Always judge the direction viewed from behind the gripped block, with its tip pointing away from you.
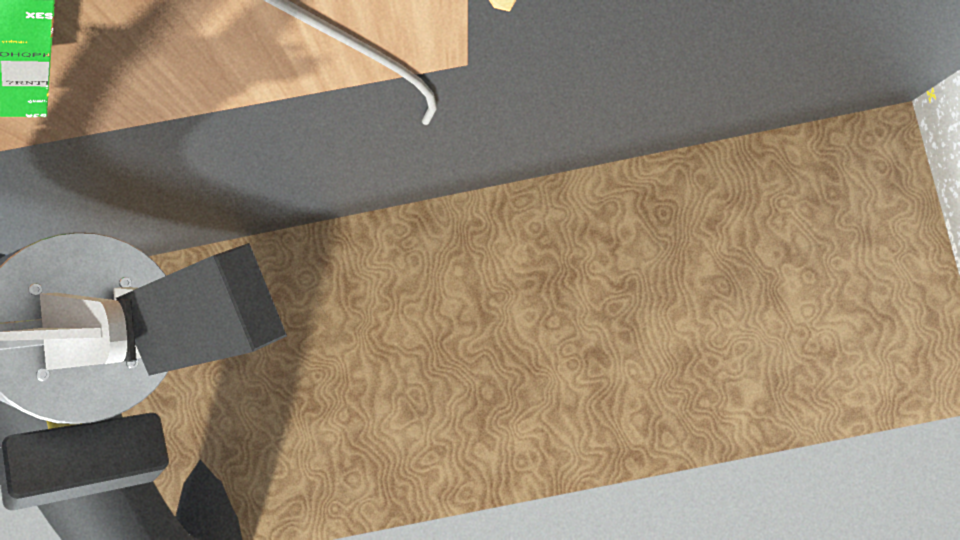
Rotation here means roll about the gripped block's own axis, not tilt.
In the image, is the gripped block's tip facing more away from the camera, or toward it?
toward

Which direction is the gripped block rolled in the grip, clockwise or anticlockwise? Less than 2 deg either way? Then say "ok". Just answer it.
clockwise
